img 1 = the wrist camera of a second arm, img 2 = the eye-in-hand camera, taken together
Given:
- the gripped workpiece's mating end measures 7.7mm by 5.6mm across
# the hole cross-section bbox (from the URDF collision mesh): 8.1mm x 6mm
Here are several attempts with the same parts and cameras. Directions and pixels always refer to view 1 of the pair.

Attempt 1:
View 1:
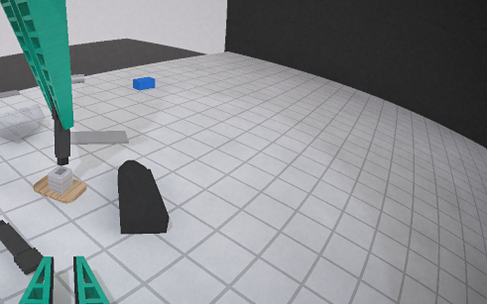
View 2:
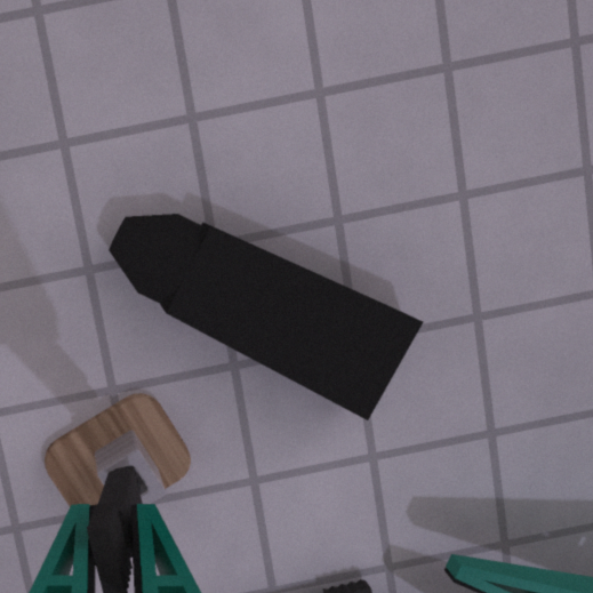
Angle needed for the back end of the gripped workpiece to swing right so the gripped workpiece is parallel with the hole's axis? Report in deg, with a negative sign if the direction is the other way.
-1

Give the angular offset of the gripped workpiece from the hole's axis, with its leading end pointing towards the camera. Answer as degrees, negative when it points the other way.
12

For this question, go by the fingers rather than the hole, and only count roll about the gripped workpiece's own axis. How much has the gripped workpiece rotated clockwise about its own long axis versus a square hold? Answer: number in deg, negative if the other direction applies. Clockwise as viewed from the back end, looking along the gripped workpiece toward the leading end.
-13

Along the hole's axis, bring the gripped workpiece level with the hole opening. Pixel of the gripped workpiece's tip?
(63, 169)

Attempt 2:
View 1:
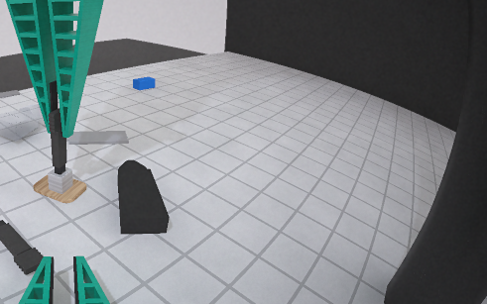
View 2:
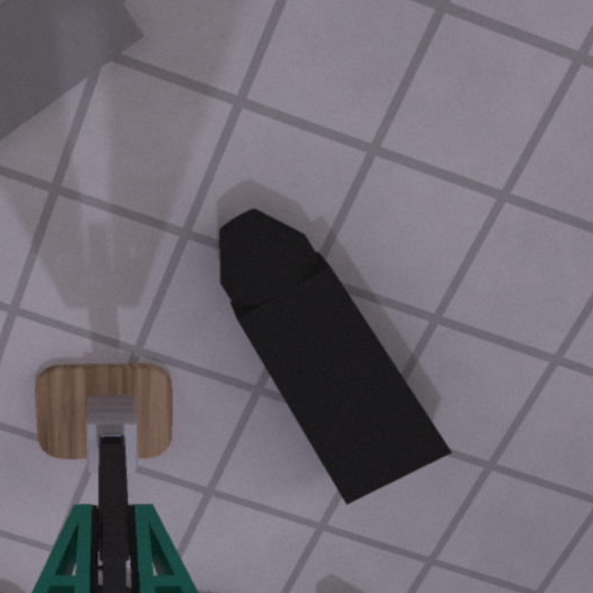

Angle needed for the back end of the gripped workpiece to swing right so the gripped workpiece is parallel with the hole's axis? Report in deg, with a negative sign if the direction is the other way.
0

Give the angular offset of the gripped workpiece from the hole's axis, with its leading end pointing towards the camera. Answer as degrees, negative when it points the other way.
0

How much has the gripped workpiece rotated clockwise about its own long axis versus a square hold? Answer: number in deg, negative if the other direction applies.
0

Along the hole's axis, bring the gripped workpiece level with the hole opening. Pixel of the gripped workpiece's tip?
(60, 171)

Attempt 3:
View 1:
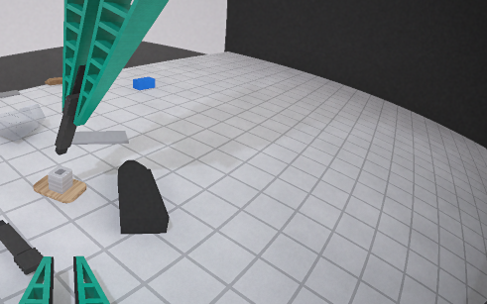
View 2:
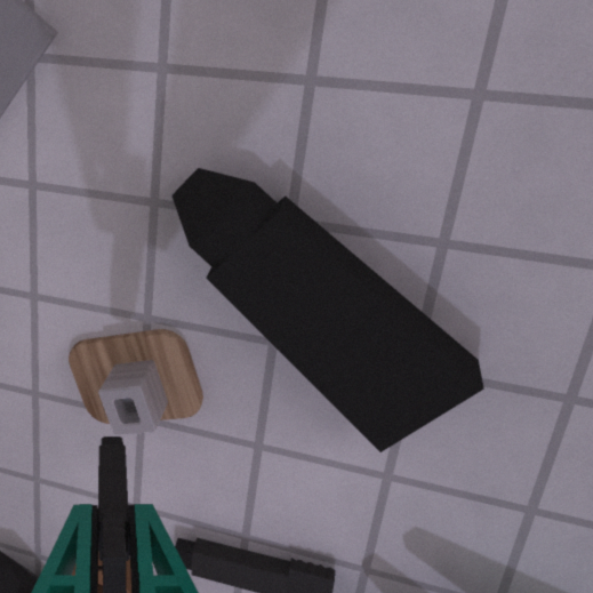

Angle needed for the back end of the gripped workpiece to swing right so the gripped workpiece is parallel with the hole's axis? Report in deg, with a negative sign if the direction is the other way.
-15

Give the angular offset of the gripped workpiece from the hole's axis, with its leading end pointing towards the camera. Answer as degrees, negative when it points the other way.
-13

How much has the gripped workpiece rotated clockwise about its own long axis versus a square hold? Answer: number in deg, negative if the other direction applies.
0

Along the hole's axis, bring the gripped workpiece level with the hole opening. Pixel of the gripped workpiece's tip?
(61, 171)

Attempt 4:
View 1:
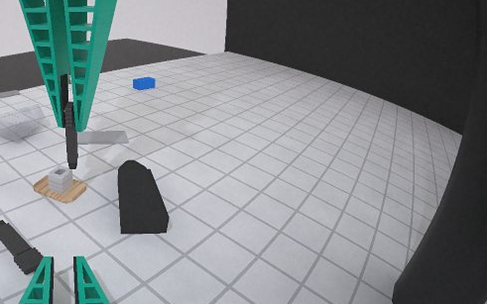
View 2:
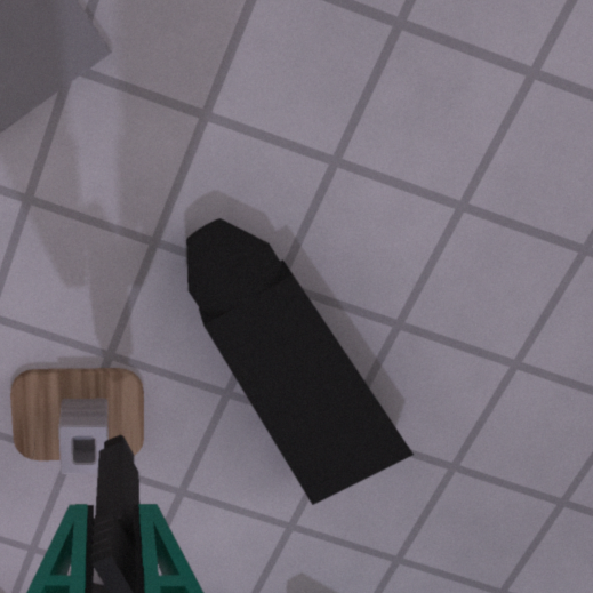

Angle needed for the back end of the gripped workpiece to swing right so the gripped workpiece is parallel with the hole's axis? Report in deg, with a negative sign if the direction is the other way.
1

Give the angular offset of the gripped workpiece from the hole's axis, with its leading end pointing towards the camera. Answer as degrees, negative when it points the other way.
1

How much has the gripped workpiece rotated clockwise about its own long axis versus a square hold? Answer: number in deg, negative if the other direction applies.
-25

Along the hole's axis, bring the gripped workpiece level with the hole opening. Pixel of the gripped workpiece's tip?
(73, 172)
